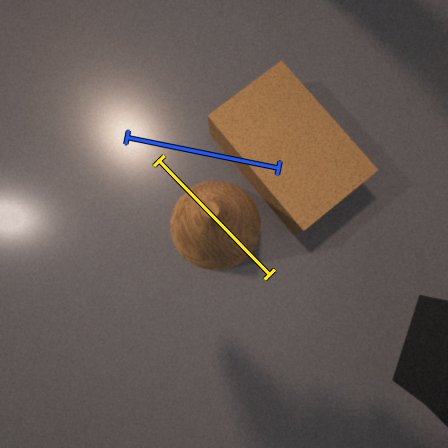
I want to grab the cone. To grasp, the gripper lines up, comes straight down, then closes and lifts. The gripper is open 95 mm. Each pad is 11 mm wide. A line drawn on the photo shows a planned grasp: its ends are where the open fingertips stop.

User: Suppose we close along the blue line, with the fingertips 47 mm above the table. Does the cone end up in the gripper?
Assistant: No.
